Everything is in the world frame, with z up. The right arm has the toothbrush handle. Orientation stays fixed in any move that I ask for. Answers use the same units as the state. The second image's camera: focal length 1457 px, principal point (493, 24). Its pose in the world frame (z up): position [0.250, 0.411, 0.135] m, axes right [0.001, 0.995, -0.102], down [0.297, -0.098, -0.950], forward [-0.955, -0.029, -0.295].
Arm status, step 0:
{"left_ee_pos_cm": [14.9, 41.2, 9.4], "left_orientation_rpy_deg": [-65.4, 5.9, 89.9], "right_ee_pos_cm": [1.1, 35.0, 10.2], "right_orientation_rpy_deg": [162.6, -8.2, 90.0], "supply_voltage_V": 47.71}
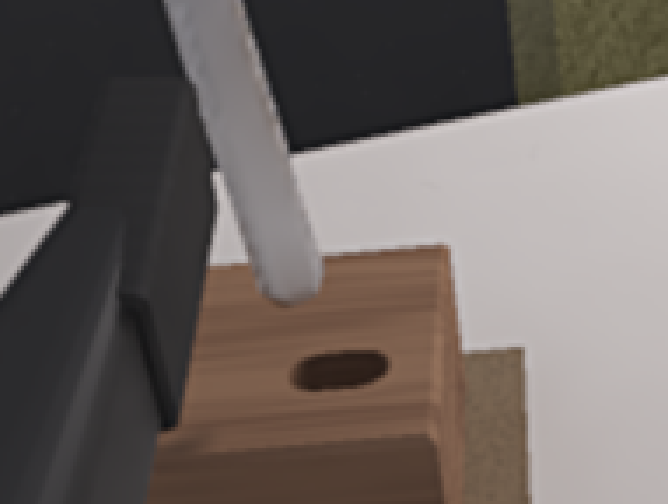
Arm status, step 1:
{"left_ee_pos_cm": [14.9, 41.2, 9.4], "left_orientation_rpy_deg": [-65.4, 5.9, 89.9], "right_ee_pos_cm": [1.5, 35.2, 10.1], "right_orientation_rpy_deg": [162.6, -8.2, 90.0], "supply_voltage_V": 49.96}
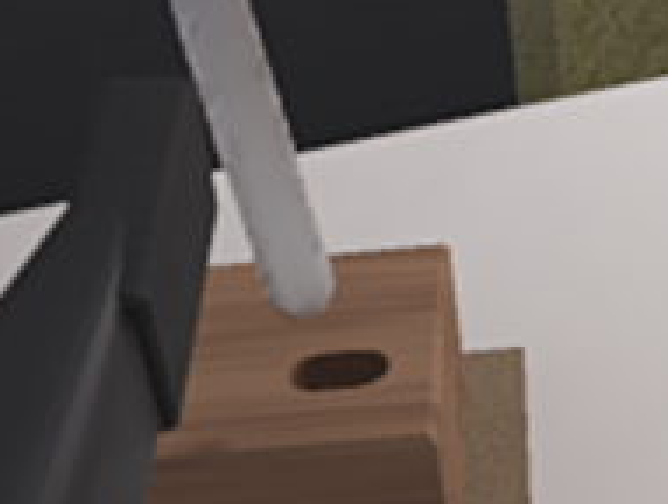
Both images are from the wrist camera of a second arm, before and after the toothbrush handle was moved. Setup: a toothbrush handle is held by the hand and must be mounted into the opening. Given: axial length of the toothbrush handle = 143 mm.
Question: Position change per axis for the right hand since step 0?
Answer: [0.4, 0.2, -0.1]

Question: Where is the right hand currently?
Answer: [1.5, 35.2, 10.1]

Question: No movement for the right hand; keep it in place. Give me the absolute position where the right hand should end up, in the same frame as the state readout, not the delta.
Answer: [1.5, 35.2, 10.1]
